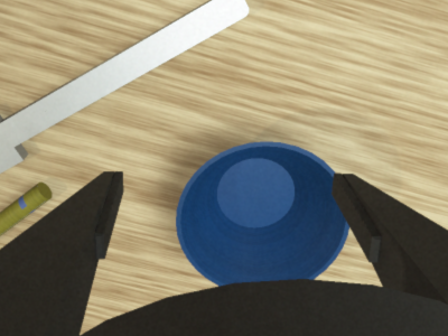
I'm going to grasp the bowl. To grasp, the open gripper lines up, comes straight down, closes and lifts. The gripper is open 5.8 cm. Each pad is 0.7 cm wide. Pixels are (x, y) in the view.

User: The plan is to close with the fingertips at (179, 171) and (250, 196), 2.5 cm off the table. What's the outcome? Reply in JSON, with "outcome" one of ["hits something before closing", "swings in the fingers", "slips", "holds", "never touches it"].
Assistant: {"outcome": "swings in the fingers"}
